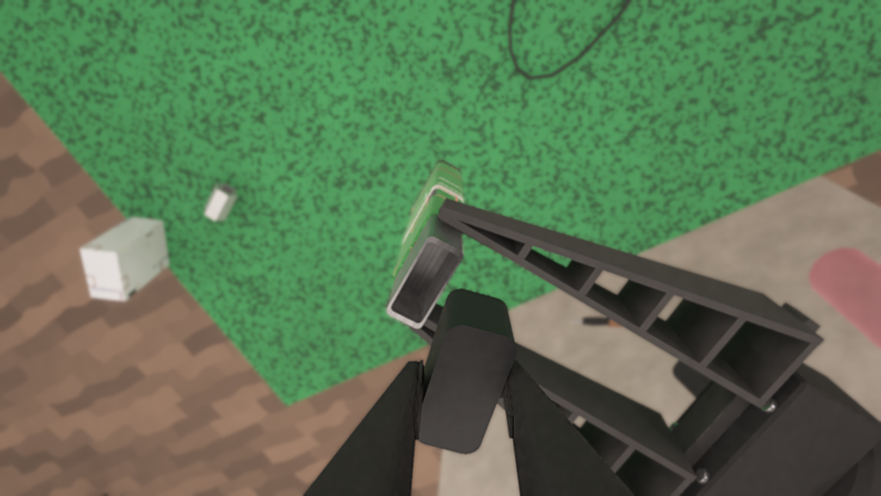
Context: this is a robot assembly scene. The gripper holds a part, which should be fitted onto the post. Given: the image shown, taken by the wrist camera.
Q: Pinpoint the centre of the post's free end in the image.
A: (424, 283)

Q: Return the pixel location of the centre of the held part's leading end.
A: (462, 347)

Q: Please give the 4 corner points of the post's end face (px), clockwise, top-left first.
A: (429, 234), (466, 253), (419, 330), (384, 312)

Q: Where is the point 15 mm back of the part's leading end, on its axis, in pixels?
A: (463, 380)

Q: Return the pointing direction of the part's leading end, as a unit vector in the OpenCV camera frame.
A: [0.02, -0.33, 0.94]

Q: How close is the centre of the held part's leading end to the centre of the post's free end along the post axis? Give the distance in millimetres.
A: 22 mm

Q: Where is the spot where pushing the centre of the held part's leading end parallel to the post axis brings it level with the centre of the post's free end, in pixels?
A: (461, 310)

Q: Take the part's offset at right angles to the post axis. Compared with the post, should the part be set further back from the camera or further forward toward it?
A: Further forward

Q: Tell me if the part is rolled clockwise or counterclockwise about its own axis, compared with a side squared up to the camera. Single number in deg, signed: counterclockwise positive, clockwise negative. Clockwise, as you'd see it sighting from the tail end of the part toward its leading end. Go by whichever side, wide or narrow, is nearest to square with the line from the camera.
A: -18

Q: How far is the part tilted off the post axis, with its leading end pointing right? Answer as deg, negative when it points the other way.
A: 0

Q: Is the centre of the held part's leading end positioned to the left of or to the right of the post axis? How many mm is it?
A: Right, 11 mm

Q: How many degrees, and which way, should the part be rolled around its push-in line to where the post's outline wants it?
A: 13° clockwise.

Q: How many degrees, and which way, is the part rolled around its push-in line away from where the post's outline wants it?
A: 13° counterclockwise.

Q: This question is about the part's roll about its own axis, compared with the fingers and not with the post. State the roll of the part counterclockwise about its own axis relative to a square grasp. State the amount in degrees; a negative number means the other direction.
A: -18
